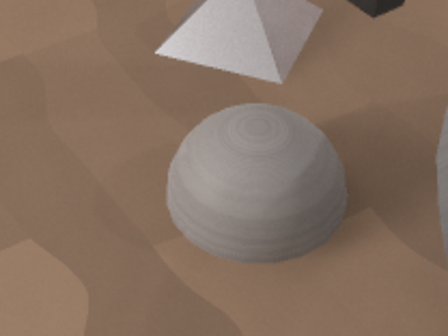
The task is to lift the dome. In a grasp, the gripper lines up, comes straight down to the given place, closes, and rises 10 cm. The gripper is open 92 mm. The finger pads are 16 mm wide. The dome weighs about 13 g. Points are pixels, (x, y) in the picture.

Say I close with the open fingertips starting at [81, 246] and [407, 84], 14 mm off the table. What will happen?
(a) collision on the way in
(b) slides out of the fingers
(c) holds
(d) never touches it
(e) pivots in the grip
b
